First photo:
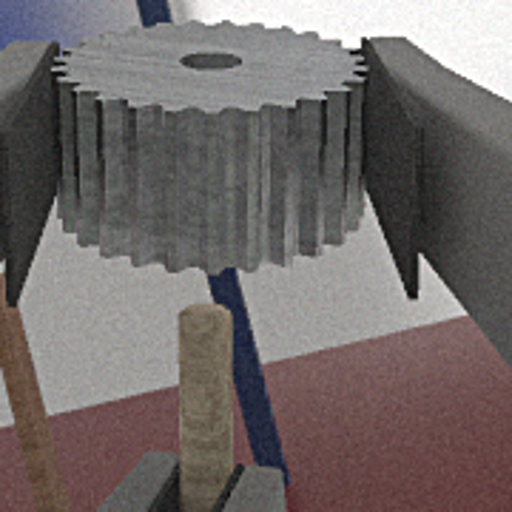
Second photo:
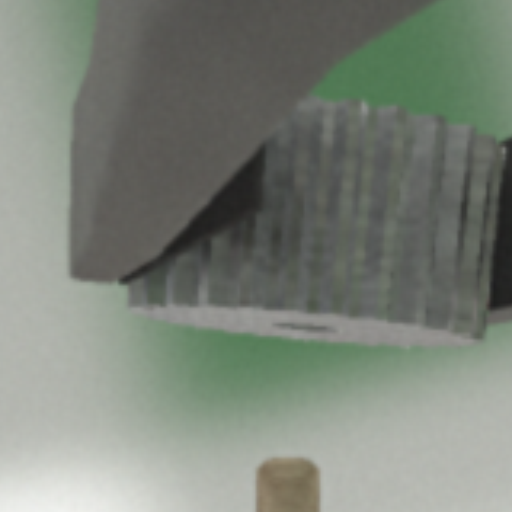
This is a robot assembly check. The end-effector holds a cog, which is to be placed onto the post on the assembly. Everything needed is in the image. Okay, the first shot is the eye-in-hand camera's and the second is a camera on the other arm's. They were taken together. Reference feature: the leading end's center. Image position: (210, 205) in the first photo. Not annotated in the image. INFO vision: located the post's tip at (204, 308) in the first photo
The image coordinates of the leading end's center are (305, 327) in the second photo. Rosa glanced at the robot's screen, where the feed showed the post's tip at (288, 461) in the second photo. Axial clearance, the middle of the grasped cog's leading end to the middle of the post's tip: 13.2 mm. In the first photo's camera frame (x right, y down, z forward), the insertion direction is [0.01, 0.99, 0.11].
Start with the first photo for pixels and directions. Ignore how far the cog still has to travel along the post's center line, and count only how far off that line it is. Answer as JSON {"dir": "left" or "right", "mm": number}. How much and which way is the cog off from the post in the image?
{"dir": "right", "mm": 1.0}
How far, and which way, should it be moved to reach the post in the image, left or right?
1.0 mm left
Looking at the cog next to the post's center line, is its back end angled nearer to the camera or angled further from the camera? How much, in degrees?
12 degrees nearer
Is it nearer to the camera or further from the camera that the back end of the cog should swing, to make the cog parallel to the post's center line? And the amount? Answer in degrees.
12 degrees further
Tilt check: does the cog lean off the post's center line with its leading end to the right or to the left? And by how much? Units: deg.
1 degree left
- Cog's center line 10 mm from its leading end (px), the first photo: (210, 126)
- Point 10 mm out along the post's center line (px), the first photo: (202, 227)
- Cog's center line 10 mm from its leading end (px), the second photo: (314, 224)
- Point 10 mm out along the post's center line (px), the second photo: (288, 363)
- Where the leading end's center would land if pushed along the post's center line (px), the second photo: (305, 458)
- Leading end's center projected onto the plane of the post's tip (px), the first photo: (212, 314)
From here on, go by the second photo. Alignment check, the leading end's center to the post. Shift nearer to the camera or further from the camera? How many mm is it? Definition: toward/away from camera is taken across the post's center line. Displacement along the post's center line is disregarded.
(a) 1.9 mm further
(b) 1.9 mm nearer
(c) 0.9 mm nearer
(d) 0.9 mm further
a
